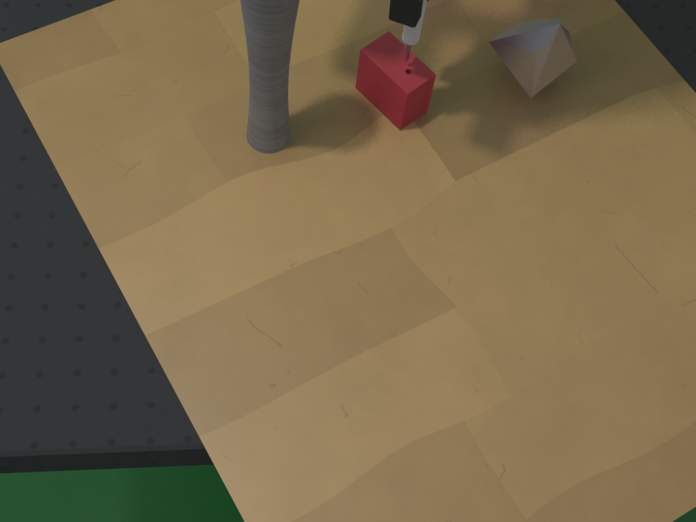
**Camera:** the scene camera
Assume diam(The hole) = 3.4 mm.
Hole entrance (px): (408, 71)
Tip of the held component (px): (406, 61)
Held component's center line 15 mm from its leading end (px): (409, 43)
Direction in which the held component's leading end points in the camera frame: [-0.07, 0.47, 0.88]
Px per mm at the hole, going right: 1.9
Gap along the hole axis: 3.5 mm
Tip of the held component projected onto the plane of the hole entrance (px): (405, 65)
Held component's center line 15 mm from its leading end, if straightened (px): (409, 43)
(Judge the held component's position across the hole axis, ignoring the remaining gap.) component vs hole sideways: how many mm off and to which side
2.3 mm, left
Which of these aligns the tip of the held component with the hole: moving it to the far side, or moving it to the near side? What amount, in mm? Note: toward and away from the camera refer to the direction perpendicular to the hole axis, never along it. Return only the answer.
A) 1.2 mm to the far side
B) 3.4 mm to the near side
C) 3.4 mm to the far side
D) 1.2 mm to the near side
B
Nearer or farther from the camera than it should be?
farther
